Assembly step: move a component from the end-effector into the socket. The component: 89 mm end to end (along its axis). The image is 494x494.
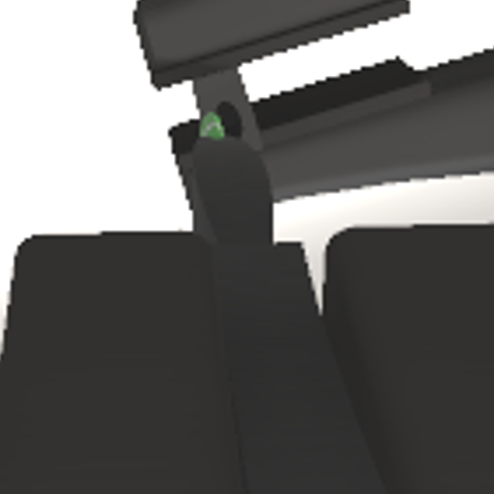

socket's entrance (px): (228, 123)
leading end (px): (210, 132)
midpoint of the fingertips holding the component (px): (265, 353)
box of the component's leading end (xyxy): [200, 112, 221, 151]
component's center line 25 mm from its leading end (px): (230, 210)
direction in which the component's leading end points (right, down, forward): [-0.01, -0.32, 0.95]
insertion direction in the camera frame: [-0.01, -0.32, 0.95]
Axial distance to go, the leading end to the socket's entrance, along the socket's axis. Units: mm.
Unclear from nearly end-on: about 0 to 9 mm. A side view would help.
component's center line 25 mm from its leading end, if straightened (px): (230, 210)
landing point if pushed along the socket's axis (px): (207, 117)
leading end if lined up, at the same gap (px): (233, 137)
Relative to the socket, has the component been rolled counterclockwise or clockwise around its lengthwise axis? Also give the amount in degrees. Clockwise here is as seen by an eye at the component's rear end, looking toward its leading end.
16° clockwise
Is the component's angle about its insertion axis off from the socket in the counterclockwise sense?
No.
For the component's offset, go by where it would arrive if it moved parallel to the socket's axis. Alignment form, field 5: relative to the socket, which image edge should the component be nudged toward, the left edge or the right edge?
Right edge
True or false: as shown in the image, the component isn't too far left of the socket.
False
